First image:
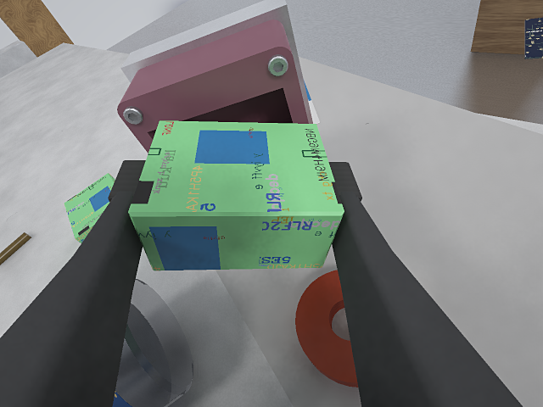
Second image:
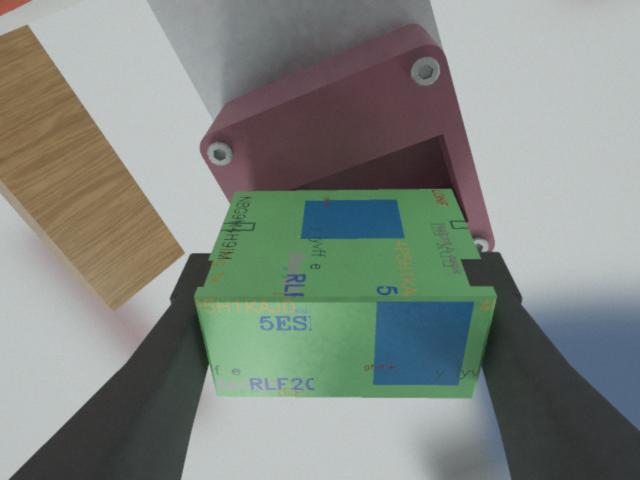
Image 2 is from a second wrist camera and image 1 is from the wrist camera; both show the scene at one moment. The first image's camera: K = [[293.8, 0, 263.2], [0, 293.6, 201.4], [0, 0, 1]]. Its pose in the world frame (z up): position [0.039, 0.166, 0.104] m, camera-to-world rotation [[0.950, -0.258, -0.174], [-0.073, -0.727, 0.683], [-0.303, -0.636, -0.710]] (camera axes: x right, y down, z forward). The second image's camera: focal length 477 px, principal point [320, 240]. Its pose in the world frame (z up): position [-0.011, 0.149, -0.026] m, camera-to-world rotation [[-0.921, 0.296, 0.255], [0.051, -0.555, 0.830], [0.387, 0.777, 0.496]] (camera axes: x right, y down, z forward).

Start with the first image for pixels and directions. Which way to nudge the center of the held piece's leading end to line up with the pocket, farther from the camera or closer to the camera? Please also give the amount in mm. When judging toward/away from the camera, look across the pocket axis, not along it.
1.4 mm farther
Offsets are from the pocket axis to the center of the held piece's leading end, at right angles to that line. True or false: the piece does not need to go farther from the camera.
False
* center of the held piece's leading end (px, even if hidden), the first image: [239, 152]
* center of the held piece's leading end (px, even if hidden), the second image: [342, 234]
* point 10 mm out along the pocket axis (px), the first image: [225, 156]
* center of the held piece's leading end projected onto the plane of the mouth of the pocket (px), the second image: [342, 216]
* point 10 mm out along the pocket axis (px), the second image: [362, 231]
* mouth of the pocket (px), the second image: [360, 212]
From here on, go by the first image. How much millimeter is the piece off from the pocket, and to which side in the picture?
5.2 mm to the right
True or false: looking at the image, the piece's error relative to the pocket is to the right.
True
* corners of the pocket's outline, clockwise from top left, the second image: [251, 203], [443, 133], [468, 221], [293, 277]
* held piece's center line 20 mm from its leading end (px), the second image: [342, 281]
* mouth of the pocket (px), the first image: [226, 140]
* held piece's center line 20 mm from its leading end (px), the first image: [239, 189]
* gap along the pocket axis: 9.4 mm
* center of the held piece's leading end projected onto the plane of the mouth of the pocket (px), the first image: [239, 138]
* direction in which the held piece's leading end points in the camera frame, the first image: [-0.05, -0.73, 0.68]
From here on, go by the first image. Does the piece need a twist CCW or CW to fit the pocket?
It needs a 21° twist CCW.
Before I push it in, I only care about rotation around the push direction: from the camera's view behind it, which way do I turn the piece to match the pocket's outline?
Counterclockwise
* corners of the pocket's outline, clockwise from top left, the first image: [147, 132], [282, 87], [300, 148], [183, 181]
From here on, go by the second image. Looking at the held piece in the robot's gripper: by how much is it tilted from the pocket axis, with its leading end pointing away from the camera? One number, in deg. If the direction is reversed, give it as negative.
0
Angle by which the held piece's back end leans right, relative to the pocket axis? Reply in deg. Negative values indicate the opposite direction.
0
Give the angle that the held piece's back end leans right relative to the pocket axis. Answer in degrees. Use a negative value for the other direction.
0
